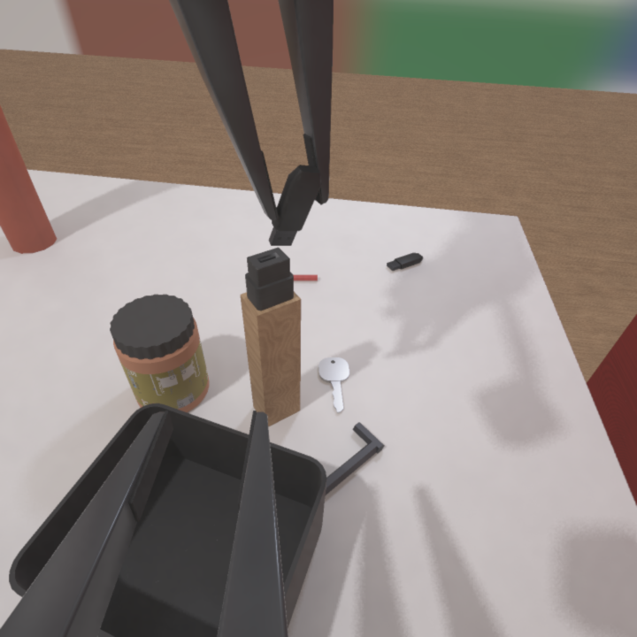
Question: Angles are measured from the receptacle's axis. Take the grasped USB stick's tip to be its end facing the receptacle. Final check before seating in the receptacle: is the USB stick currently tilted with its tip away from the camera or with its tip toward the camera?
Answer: It is tilted with its tip 9° away from the camera.
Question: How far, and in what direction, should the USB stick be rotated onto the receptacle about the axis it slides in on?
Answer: 9 degrees counterclockwise
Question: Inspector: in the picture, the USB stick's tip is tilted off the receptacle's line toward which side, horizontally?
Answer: Left
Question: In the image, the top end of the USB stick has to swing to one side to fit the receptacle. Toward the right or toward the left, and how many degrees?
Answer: Toward the left, 18°
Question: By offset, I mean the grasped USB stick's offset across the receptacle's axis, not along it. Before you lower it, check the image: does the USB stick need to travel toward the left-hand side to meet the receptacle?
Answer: Yes
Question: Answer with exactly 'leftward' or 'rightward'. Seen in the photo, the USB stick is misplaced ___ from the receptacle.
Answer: rightward
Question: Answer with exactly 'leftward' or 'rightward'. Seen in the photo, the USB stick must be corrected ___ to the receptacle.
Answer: leftward
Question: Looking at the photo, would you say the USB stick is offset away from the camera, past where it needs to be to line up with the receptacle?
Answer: No
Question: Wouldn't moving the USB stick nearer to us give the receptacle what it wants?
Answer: No
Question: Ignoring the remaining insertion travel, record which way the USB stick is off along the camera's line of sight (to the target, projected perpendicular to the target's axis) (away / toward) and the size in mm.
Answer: Toward, 15.2 mm
